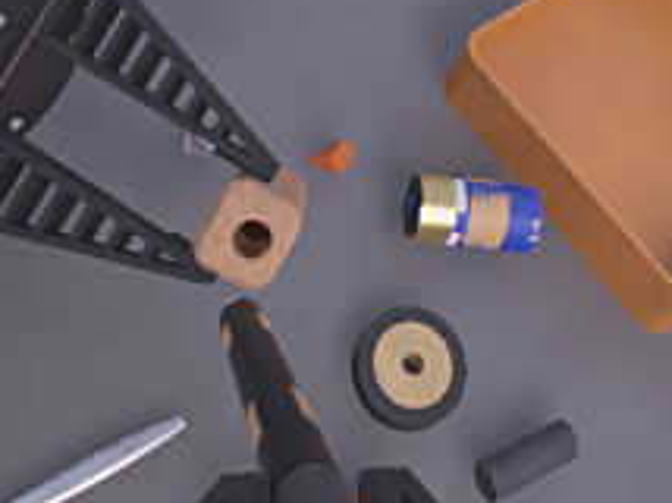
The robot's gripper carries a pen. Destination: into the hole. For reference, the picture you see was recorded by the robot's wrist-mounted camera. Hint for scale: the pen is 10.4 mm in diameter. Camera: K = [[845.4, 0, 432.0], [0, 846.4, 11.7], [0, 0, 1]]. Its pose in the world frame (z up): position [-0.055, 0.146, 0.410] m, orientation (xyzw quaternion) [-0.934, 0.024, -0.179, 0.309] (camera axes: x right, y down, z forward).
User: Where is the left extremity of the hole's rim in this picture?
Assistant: (231, 240)
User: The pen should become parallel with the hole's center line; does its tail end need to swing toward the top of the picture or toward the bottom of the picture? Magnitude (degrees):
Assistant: 1 degree down
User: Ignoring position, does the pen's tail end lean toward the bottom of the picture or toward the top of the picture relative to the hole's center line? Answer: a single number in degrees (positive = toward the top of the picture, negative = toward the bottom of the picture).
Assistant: 1
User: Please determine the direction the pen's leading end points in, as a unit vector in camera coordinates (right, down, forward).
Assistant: [-0.31, 0.08, 0.95]
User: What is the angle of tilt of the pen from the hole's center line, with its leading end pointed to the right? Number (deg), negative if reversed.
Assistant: -11
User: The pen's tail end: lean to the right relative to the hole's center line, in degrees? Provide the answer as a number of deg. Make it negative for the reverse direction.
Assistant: 11
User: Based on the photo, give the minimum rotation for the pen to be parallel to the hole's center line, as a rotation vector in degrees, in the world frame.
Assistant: [1, -10, -6]
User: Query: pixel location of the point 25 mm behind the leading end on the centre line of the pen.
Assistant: (242, 322)
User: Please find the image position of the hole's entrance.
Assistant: (251, 239)
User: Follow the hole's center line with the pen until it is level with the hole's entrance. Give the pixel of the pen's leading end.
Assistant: (243, 272)
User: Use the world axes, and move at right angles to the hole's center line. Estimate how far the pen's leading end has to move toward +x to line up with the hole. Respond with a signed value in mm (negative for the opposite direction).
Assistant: 1.9
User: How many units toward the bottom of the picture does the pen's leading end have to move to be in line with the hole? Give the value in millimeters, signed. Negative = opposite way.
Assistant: -9.7
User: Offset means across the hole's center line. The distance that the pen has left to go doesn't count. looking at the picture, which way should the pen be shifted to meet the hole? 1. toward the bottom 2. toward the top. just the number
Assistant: 2
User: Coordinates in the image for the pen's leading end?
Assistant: (232, 297)
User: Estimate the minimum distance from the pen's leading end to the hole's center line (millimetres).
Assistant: 10.0
